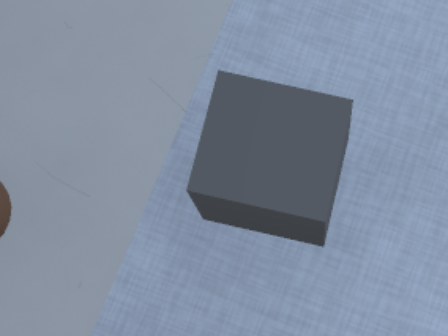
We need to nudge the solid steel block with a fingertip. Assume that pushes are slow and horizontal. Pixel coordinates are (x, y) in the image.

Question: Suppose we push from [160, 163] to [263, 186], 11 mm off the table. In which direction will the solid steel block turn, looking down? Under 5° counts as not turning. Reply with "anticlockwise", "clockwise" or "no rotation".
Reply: anticlockwise
